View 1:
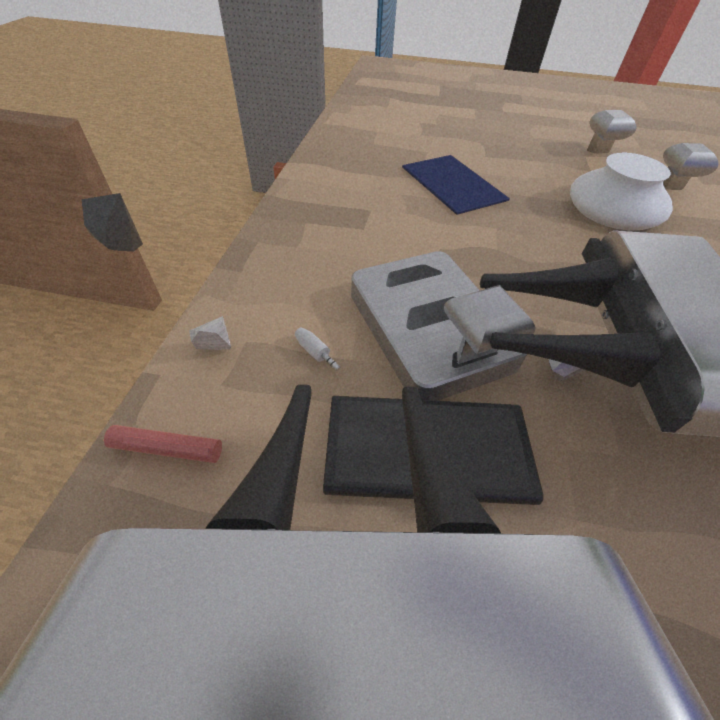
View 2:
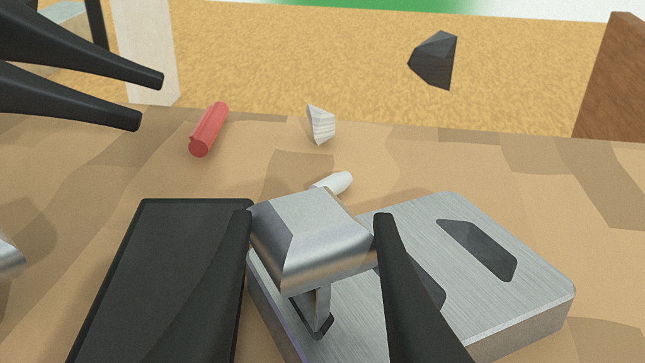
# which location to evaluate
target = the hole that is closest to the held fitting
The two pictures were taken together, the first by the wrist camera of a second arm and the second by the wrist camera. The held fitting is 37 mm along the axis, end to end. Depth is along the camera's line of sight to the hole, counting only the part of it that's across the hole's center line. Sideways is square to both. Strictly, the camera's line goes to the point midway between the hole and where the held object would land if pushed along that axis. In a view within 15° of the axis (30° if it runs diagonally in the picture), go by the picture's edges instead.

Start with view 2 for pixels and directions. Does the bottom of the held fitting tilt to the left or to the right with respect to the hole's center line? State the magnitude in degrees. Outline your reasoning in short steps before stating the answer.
Bottom at (307, 301)
30 mm back along its center line: (308, 228)
If it were straight, that would be at (308, 228)
The difference has a component of 0.0 px to the left
At about 3.38 px/mm, that's 0.0 / 3.38 = 0.0 mm
Its rear end leans asin(0.0 / 30) = 0° that way
Final answer: 0°

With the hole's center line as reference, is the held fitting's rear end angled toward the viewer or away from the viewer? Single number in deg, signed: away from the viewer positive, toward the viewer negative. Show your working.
Bottom at (307, 301)
30 mm back along its center line: (308, 228)
If it were straight, that would be at (308, 228)
The difference has a component of 0.0 px toward the viewer
At about 2.08 px/mm, that's 0.0 / 2.08 = 0.0 mm
Its rear end leans asin(0.0 / 30) = 0° that way
Final answer: 0

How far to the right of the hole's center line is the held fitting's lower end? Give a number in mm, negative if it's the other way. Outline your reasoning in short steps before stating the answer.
Bottom at (307, 301), hole at (308, 304)
Gap along the axis ≈ 2.5 mm
Pushed straight in, it lands at (307, 306)
Its miss has a component of 1.4 px to the left
Scale that way ≈ 3.02 px/mm
Offset = 1.4 / 3.02 = 0.5 mm
Final answer: -0.5

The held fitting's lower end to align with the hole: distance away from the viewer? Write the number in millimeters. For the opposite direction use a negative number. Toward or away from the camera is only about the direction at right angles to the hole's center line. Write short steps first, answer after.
View 2: bottom at (307, 301), hole at (308, 304)
View 1: bottom at (474, 352), hole at (471, 354)
Let g be the gap along the axis, d the offset away from view 2's camera, and s the offset to the right in view 2
s ≈ -0.5 mm
In view 2 it looks 1.1 mm out along the axis: 0.69 g + 0.72 d = 1.1
In view 1 it looks 1.6 mm out along the axis: 0.68 g - 0.27 d + 0.68 s = 1.6
Solving: g = 2.5 mm, d = -0.9 mm
Final answer: 0.9
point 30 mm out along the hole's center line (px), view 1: (486, 316)
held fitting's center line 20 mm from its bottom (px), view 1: (484, 327)
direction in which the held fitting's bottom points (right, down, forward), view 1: [-0.04, 0.63, 0.78]
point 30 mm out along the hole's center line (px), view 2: (310, 233)
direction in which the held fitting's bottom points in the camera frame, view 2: [-0.02, 0.85, 0.53]
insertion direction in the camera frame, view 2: [-0.02, 0.85, 0.53]
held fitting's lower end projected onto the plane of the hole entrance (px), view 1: (473, 355)
